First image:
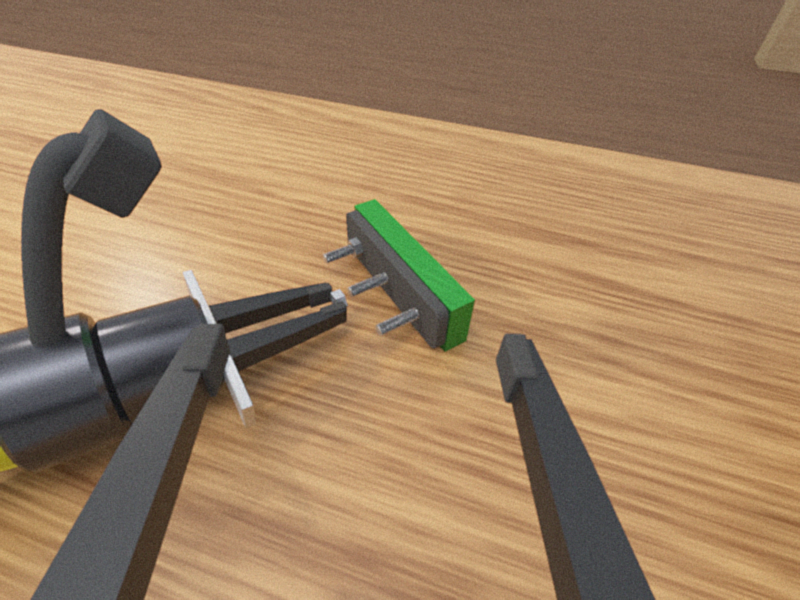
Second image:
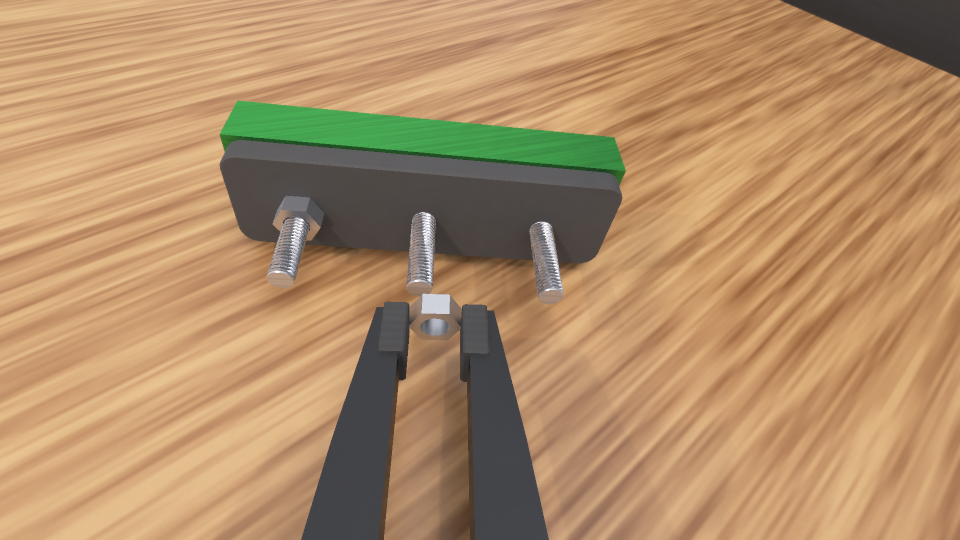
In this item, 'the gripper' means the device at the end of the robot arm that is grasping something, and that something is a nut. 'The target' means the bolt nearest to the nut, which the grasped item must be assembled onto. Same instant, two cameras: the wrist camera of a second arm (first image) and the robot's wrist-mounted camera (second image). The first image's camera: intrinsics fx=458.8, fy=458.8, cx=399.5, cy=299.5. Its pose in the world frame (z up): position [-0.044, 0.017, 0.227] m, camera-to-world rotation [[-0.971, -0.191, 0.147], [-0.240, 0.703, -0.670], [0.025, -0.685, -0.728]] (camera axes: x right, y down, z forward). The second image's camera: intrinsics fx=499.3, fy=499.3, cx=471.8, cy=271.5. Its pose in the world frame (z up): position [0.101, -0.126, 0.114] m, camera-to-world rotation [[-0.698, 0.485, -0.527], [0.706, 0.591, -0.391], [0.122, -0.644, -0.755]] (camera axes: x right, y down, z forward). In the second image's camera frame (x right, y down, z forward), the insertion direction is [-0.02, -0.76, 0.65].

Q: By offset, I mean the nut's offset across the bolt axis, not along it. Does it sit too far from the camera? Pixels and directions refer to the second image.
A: No.
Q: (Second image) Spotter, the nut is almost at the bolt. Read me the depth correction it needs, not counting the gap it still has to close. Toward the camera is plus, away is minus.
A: -1.3 mm
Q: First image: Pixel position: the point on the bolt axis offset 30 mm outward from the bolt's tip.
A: (309, 308)
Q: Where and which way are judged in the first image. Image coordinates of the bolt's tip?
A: (349, 292)
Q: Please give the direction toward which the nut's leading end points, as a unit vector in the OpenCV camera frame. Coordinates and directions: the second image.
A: [-0.02, -0.76, 0.65]
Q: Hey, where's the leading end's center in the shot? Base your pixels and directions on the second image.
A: (435, 307)
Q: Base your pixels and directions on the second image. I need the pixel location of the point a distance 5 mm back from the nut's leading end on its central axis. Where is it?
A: (435, 321)
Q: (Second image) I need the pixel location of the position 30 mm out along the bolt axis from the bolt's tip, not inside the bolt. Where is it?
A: (413, 381)
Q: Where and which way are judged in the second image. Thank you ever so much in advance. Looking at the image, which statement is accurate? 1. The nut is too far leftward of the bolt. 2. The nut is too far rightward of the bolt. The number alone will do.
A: 2
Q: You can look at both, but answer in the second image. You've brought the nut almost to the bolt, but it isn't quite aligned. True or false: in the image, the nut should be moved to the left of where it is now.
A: True
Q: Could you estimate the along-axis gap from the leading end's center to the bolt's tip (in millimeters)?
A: 7.3
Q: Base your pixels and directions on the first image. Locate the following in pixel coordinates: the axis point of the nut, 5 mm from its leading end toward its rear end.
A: (336, 301)
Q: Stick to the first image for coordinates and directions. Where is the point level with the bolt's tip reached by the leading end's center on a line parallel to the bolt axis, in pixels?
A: (352, 295)
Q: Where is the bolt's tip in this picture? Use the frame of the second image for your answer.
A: (419, 289)
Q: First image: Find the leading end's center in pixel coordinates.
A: (343, 299)
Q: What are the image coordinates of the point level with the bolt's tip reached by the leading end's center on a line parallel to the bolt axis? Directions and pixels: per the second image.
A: (436, 287)
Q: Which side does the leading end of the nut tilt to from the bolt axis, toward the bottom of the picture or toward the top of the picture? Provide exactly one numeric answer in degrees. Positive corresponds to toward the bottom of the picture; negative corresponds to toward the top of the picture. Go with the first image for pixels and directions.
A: 0.0
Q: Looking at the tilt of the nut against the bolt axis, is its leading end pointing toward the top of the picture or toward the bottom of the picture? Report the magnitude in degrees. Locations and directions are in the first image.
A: 0.0°
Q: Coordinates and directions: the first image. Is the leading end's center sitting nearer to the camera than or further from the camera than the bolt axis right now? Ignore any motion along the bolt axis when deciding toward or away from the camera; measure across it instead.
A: Nearer
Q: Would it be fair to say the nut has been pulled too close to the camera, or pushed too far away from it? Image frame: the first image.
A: pulled
